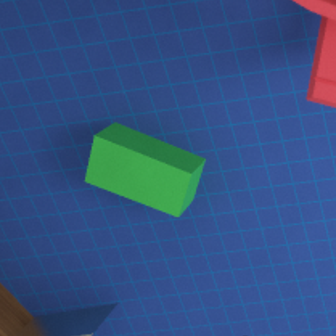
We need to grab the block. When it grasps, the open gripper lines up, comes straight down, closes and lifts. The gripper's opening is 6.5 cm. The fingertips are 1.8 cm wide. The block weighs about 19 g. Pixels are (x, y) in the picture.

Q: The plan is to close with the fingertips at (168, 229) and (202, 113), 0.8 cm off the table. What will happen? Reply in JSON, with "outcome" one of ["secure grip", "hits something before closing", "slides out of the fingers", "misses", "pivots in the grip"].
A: {"outcome": "secure grip"}
